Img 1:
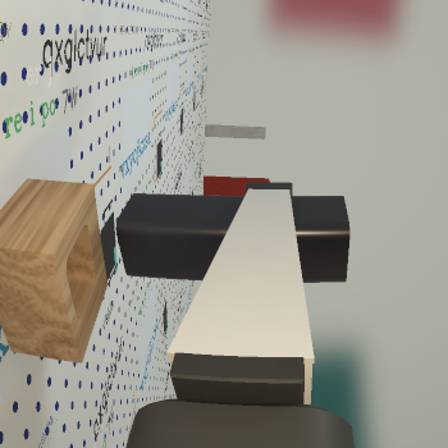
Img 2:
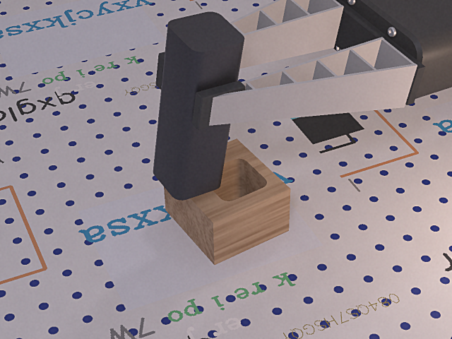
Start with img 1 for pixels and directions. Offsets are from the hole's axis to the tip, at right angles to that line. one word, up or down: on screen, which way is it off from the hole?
up

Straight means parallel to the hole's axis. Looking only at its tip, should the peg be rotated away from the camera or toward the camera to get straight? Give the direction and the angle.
Toward the camera, 8°

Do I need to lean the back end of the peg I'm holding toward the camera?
No.

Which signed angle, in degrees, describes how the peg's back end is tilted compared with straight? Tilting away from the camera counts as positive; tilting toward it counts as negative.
-8°

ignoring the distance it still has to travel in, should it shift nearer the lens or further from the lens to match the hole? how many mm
nearer the lens, 23.7 mm
